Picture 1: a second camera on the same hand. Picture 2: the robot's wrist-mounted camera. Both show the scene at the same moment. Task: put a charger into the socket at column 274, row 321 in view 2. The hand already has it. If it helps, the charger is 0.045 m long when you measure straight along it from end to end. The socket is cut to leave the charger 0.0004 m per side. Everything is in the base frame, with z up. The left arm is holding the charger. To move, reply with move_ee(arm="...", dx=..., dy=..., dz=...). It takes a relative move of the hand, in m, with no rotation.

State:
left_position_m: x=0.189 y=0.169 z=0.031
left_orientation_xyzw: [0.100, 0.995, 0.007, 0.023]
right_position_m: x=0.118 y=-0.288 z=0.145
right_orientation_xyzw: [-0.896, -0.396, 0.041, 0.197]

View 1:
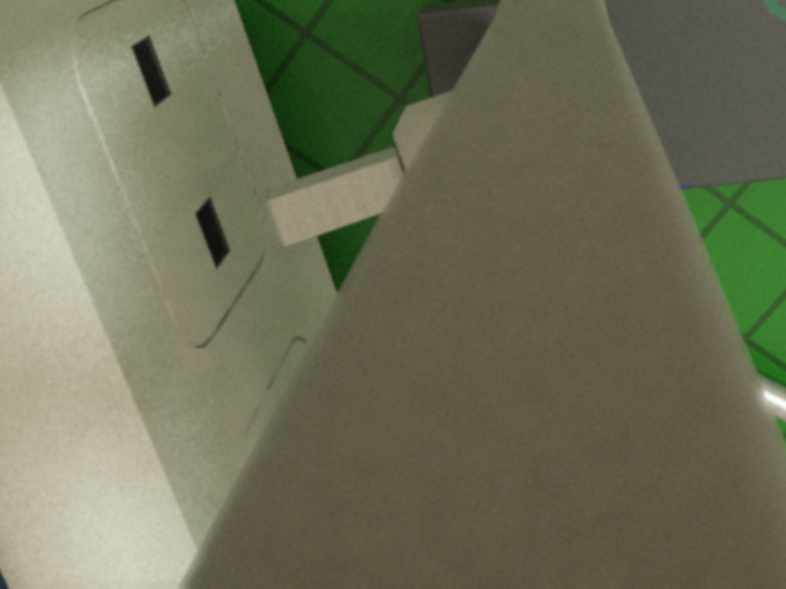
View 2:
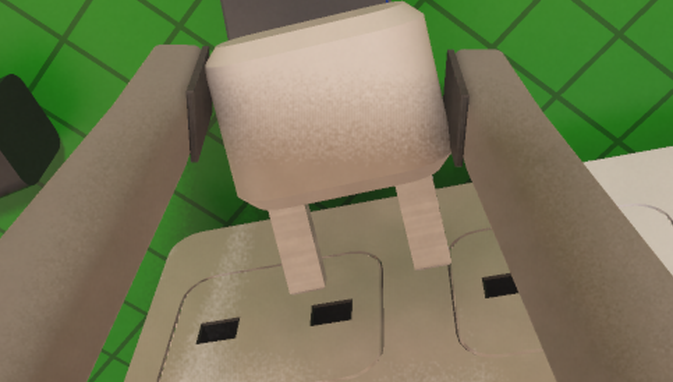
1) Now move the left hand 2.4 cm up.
move_ee(arm="left", dx=0.000, dy=0.000, dz=0.024)
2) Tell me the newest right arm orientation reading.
[-0.896, -0.396, 0.041, 0.197]
